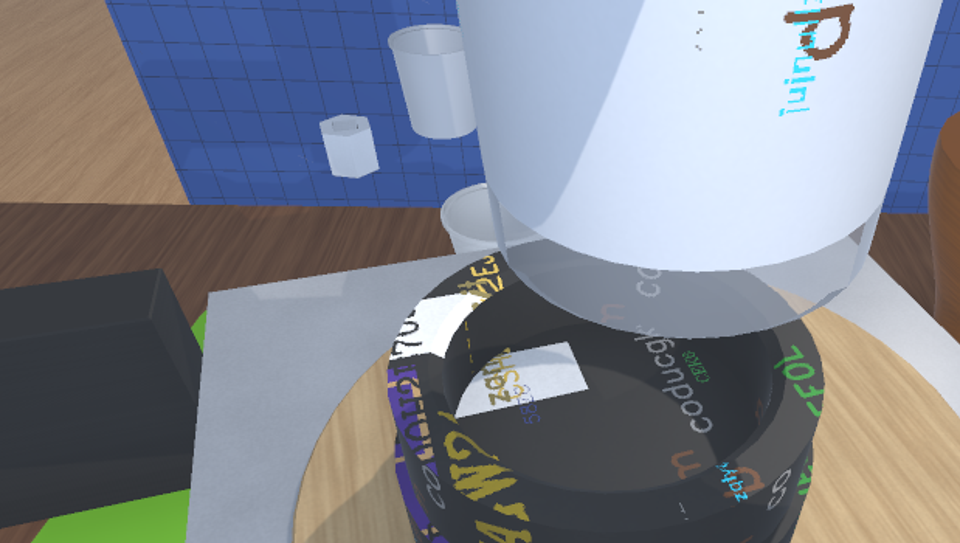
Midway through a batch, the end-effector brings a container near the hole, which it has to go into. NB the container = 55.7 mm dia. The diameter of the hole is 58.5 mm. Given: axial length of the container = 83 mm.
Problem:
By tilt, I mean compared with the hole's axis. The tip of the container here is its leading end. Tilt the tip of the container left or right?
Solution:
Left
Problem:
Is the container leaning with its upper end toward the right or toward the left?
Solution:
Its upper end is leaning toward the left.
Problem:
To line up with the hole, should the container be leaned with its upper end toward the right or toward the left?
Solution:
Its upper end should be leaned toward the right.
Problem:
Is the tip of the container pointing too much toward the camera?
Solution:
No
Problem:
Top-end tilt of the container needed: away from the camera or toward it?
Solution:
The top end needs tilting 3.5° away from the camera.
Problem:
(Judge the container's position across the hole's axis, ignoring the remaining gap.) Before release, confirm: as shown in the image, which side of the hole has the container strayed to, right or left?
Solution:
Right
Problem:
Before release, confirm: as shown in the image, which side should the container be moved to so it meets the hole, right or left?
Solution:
Left
